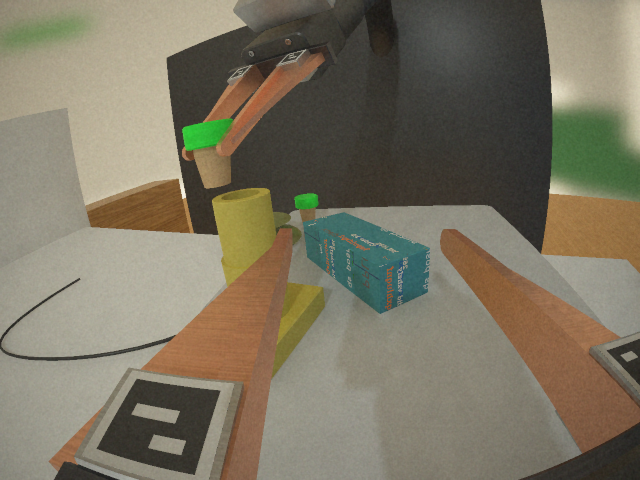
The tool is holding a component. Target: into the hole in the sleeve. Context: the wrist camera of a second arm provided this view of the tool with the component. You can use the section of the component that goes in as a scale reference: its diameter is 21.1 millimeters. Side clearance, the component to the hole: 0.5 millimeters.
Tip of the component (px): [217, 184]
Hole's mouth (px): [240, 194]
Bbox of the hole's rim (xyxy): [221, 189, 260, 199]
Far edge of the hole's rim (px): [239, 191]
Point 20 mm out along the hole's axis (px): [235, 159]
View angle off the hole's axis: 79.2°
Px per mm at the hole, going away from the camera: 0.3
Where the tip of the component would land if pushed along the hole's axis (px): [219, 195]
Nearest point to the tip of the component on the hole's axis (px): [238, 183]
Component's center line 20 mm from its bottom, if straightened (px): [212, 150]
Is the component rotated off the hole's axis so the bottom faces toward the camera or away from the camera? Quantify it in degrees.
0.7° away
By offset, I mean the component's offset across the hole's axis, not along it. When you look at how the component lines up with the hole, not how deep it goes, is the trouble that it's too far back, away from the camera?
Yes
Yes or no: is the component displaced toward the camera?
No
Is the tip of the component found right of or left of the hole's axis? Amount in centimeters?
1.2 cm left
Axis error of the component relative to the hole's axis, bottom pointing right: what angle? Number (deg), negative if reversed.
0.8
